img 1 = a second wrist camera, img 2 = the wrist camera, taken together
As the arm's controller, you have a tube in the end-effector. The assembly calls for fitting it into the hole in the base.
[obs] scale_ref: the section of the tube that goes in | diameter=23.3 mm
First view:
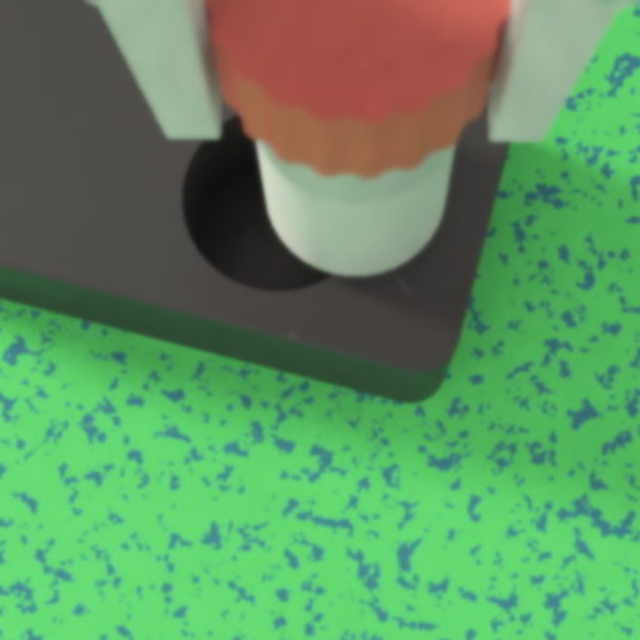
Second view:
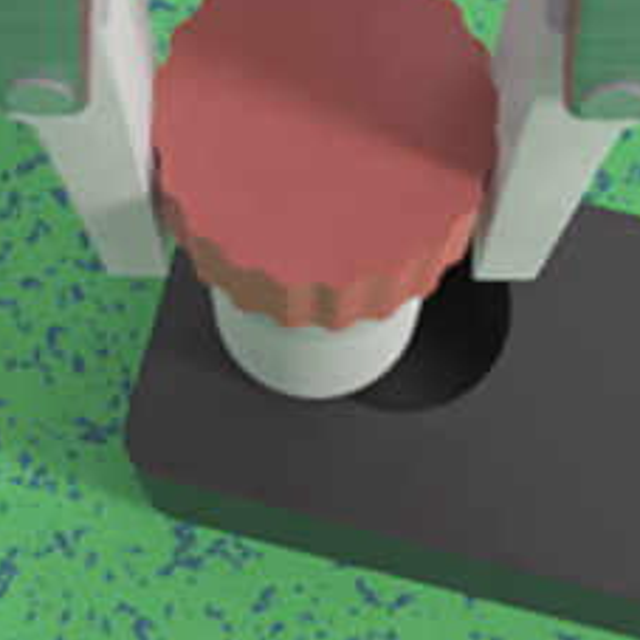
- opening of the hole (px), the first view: (278, 197)

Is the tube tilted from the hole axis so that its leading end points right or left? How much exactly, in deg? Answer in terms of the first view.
right, 0.3°
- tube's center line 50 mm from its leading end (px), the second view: (324, 132)
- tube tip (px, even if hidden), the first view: (355, 193)
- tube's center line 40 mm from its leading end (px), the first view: (356, 47)

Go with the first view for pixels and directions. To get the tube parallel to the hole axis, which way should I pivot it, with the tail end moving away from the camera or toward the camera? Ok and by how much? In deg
toward, 3.5°

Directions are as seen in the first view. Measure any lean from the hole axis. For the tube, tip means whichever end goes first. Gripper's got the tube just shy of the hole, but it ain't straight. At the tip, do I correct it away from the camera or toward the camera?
Away
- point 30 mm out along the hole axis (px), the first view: (266, 112)
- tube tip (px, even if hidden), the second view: (315, 300)
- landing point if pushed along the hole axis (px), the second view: (315, 306)
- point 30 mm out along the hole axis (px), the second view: (420, 202)
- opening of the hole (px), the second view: (402, 306)
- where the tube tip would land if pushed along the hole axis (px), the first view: (355, 197)

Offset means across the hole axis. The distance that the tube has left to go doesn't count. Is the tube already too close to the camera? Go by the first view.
Yes
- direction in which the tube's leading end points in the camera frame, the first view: [0.02, 0.23, 0.97]
